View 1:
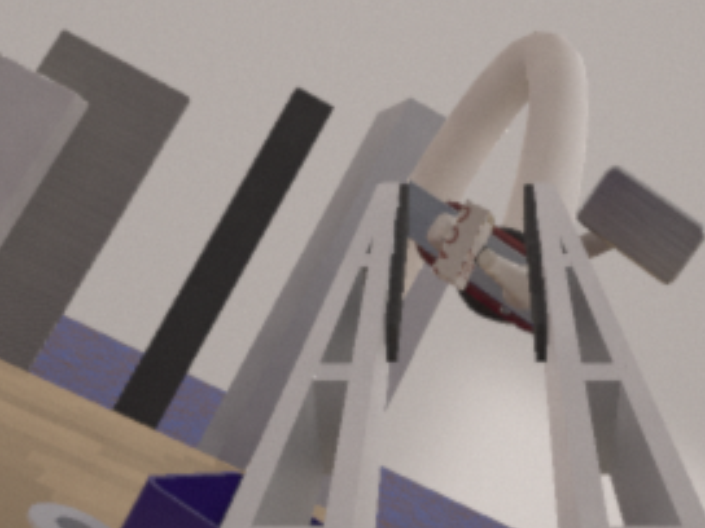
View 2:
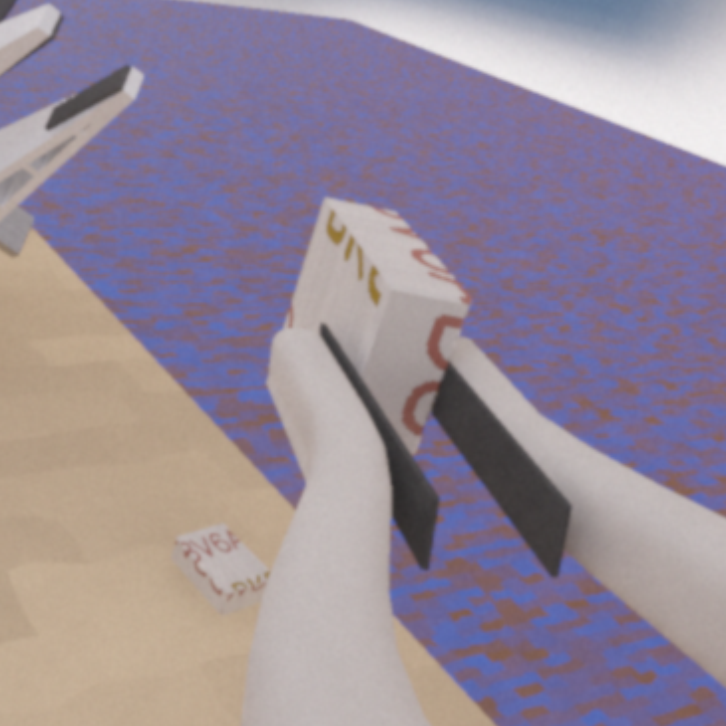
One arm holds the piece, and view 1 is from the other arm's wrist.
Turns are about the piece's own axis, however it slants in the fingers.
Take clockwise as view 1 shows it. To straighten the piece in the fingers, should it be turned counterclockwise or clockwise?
clockwise
